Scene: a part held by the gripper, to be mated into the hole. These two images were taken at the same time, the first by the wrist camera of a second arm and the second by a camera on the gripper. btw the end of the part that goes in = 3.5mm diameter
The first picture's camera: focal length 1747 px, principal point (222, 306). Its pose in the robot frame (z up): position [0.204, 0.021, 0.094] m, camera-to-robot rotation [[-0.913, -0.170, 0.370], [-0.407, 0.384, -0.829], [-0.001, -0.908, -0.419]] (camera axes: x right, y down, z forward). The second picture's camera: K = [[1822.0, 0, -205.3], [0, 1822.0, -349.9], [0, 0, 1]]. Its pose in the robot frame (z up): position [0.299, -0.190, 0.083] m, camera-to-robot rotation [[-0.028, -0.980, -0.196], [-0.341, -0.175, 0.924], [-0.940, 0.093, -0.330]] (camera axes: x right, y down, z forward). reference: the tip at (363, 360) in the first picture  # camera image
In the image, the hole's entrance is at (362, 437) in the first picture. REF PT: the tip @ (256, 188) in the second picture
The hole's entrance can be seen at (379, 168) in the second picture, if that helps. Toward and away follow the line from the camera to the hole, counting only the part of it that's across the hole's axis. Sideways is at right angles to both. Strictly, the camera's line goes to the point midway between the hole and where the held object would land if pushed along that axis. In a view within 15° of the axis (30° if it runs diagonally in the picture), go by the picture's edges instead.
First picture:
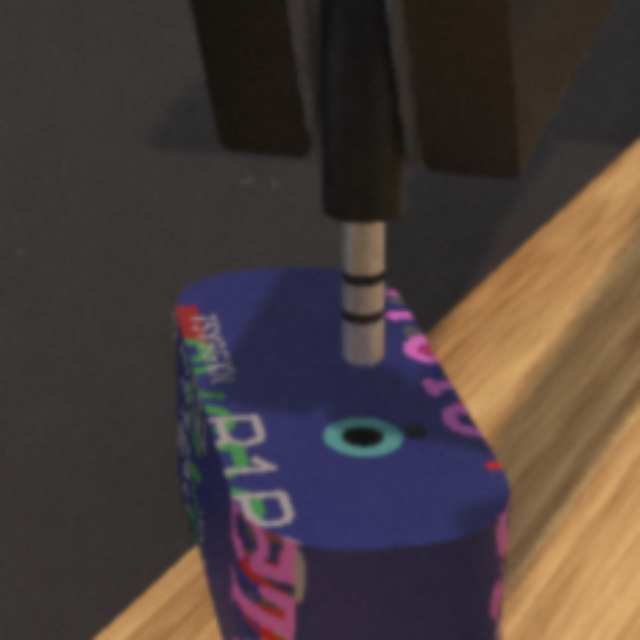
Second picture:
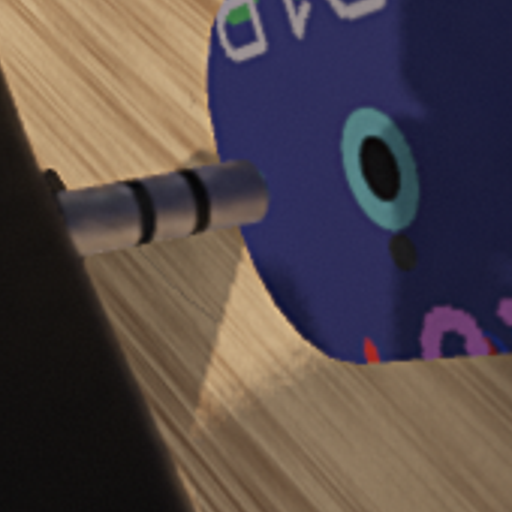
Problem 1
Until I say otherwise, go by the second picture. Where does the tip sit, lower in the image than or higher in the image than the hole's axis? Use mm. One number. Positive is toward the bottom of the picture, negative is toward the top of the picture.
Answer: 0
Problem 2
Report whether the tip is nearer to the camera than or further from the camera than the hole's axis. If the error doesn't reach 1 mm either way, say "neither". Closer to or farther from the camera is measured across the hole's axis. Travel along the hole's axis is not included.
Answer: neither
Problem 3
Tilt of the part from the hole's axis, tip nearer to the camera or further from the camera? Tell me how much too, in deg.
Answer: further, 2 deg
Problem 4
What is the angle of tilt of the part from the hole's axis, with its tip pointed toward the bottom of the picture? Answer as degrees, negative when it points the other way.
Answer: 2
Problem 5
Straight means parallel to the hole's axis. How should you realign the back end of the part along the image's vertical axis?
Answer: Tilt it down
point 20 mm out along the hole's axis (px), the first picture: (370, 228)
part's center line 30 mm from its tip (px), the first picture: (363, 20)
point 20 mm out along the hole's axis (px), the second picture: (75, 236)
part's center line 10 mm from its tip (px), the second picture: (103, 217)
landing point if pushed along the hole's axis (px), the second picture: (372, 163)
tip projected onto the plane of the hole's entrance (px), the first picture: (360, 440)
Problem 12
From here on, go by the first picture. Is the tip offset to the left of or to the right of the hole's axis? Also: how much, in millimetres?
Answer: 0 mm
